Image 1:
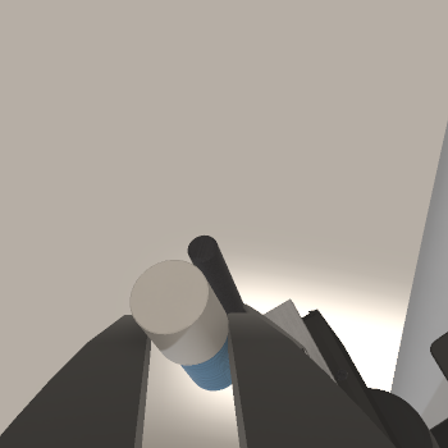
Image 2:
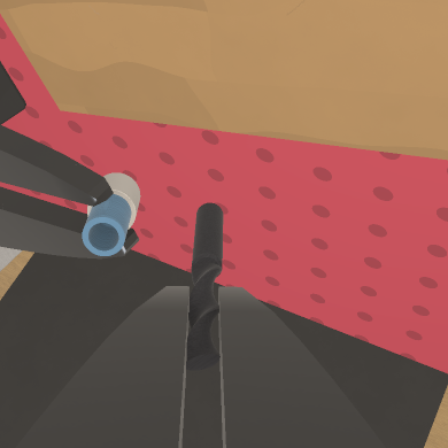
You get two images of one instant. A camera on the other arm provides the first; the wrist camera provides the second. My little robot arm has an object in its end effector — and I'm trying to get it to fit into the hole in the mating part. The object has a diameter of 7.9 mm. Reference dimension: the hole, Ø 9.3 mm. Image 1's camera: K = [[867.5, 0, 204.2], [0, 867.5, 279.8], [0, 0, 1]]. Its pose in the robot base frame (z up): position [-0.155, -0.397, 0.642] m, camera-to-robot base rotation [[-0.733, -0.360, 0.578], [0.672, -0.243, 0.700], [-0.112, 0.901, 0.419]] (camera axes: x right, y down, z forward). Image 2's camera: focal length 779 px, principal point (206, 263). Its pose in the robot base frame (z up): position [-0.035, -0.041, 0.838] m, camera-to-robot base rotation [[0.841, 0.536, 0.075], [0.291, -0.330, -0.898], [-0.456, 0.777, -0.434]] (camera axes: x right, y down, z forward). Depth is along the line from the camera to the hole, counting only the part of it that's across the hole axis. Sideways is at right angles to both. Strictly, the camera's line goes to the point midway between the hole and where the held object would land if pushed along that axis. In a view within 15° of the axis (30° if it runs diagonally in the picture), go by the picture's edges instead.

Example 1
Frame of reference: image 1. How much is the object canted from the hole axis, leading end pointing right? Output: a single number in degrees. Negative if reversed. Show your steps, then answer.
Leading end at (201, 247)
30 mm back along its center line: (226, 300)
If it were straight, that would be at (229, 297)
The difference has a component of 3.8 px left
At about 3.54 px/mm, that's 3.8 / 3.54 = 1.1 mm
Its tail end leans asin(1.1 / 30) = 2° that way, so its leading end points right
=> 2

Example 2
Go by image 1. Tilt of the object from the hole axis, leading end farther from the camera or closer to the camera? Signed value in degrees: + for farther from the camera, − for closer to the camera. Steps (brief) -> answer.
Leading end at (201, 247)
30 mm back along its center line: (226, 300)
If it were straight, that would be at (229, 297)
The difference has a component of 1.2 px closer to the camera
At about 3.11 px/mm, that's 1.2 / 3.11 = 0.4 mm
Its tail end leans asin(0.4 / 30) = 1° that way, so its leading end points farther from the camera
=> 1

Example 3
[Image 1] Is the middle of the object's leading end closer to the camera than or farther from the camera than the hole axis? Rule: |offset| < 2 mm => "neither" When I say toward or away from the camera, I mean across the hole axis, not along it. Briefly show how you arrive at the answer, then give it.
Image 1: leading end at (201, 247), hole at (215, 364)
Image 2: leading end at (209, 214), hole at (103, 236)
Let g be the gap along the axis, d the offset away from image 1's camera, and s the offset to the right in image 1
s ≈ 11.9 mm
In image 1 it looks -26.2 mm out along the axis: 0.43 g - 0.9 d + 0.06 s = -26.2
In image 2 it looks 27.5 mm across the axis (right is positive): 0.97 d - 0.24 s = 27.5
Solving: g = 2.9 mm, d = 31.3 mm
=> Farther
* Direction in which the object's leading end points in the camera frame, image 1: [-0.23, -0.47, -0.85]
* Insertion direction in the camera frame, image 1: [-0.26, -0.44, -0.86]
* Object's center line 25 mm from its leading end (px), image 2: (207, 251)
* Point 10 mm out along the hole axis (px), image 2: (99, 250)
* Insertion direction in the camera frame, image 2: [0.01, -0.43, 0.91]
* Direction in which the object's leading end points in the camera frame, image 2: [0.03, -0.46, 0.89]
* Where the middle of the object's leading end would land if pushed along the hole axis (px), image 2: (209, 210)
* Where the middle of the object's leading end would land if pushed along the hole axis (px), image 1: (198, 241)
